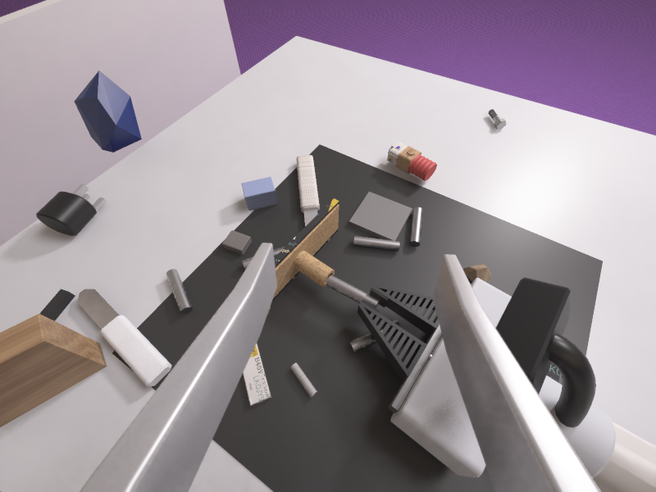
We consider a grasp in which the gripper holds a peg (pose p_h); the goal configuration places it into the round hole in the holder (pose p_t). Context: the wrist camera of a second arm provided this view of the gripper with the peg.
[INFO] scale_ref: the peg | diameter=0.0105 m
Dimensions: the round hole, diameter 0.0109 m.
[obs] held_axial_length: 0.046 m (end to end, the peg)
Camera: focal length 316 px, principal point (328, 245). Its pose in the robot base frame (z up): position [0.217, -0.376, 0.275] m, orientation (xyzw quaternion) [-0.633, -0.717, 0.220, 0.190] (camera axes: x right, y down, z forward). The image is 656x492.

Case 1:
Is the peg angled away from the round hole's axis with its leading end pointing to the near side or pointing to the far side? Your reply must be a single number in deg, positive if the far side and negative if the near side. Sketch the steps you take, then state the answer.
If it were straight, the peg would be seen about 74° from end-on
It's seen about 75° from end-on
Its tail end leans 75 - 74 = 1° to the far side, so its leading end points to the near side
Answer: -1

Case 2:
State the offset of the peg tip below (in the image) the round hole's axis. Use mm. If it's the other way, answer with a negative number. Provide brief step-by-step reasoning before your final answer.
Leading end at (329, 280), round hole at (328, 278)
Gap along the axis ≈ 1.8 mm
Pushed straight in, it lands at (327, 279)
Its miss has a component of 1.1 px toward the bottom of the picture
Scale that way ≈ 1.14 px/mm
Offset = 1.1 / 1.14 = 1.0 mm
Answer: +1.0

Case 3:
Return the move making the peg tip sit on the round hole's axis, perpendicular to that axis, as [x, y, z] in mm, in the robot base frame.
[-1.5, 0.9, -1.8]

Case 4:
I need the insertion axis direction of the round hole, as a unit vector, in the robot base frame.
[-0.50, -0.87, 0.00]

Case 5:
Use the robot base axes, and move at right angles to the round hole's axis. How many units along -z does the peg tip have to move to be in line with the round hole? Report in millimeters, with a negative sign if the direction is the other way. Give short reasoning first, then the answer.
Move toward the bottom of the picture ≈ -0.9 mm, along [0.80, -0.46, -0.38]
Move to the far side ≈ 2.4 mm, along [-0.33, 0.19, -0.92]
z: -0.9 × -0.38 + 2.4 × -0.92 = -1.9 mm
Answer: +1.9

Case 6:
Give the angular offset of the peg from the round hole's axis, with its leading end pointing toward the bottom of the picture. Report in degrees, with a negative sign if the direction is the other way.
+6

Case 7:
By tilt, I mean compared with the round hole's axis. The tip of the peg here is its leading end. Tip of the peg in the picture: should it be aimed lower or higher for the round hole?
higher

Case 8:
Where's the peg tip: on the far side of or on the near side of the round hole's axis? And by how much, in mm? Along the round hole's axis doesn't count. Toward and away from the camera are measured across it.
Unclear from this view: probably between 7.0 mm to the near side and 6.0 mm to the far side. I'd look again from closer, or from another side.

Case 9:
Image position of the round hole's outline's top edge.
(332, 273)

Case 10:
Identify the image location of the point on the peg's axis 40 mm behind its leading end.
(369, 301)

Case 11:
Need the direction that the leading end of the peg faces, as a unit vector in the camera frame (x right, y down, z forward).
[-0.85, -0.42, 0.31]

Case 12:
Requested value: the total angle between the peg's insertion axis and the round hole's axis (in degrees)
6°
